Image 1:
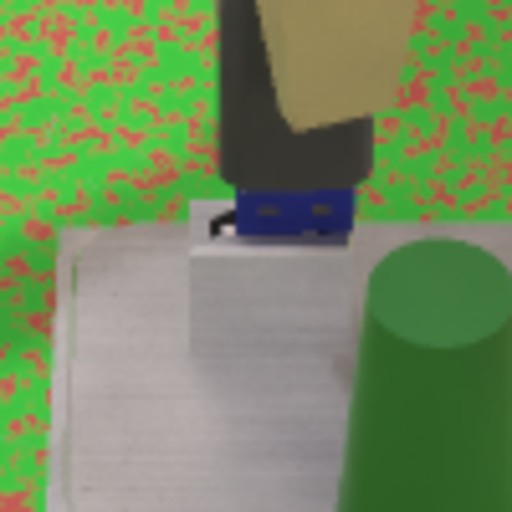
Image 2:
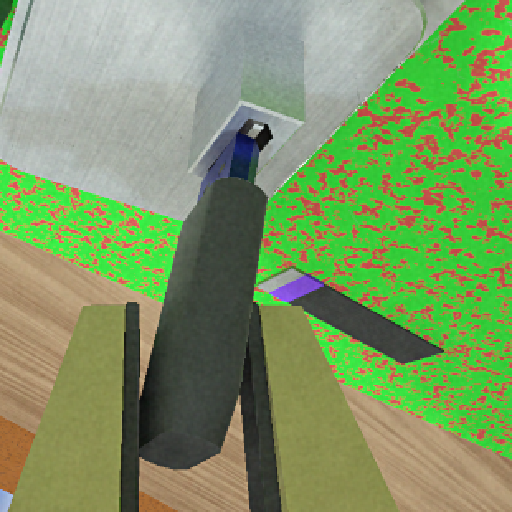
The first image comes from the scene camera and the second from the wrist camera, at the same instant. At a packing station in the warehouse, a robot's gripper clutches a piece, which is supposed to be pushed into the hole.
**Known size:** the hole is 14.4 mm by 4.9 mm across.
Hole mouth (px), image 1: (270, 223)
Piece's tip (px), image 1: (293, 222)
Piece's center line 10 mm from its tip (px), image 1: (295, 162)
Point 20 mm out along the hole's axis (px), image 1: (270, 90)
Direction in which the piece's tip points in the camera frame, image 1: [-0.01, 0.69, 0.72]
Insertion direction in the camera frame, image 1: [-0.01, 0.76, 0.65]
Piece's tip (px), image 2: (232, 162)
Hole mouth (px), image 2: (242, 150)
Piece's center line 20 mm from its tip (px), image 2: (209, 280)
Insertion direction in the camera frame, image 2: [0.14, -0.76, 0.64]
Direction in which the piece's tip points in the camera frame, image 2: [0.23, -0.73, 0.65]
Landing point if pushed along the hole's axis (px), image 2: (232, 160)
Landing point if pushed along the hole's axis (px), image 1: (293, 224)

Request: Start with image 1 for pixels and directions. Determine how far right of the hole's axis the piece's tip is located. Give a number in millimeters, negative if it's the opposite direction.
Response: 2.8

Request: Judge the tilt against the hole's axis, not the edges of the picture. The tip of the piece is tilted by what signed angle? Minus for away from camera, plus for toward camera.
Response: -6°

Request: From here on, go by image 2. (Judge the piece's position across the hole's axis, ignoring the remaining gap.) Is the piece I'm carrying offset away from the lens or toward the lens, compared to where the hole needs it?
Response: It's offset away from the lens.

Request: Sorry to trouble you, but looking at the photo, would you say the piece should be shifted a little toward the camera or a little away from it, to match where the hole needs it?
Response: toward

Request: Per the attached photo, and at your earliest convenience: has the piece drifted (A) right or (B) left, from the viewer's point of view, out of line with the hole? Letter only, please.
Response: B

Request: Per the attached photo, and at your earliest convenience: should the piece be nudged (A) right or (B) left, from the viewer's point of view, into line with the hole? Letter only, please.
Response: A
